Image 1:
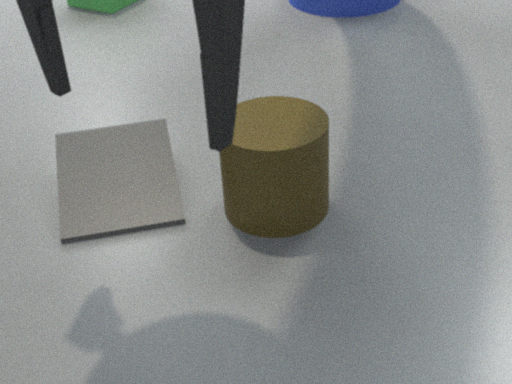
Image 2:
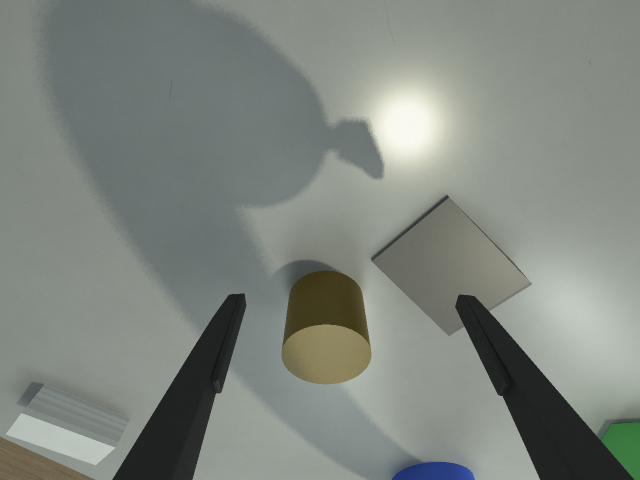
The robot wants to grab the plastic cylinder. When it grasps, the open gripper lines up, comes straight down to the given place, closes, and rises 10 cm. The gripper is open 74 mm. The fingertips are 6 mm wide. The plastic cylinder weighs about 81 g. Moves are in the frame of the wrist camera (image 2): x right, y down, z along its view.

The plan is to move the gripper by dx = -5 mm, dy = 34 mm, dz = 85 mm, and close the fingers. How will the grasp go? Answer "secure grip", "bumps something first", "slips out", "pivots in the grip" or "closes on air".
secure grip

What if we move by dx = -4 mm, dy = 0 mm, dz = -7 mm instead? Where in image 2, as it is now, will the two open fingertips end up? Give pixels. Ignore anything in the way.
[227, 302] and [451, 304]

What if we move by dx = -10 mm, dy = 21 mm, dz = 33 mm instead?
[240, 331] and [404, 332]

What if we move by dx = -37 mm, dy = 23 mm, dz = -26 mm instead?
[86, 399] and [359, 401]

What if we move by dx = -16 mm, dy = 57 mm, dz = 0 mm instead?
[200, 459] and [410, 461]

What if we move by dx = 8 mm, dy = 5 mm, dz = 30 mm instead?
[278, 299] and [445, 300]

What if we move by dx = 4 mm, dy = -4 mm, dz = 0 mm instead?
[257, 286] and [467, 287]

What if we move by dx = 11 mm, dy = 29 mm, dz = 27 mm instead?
[285, 354] and [456, 355]
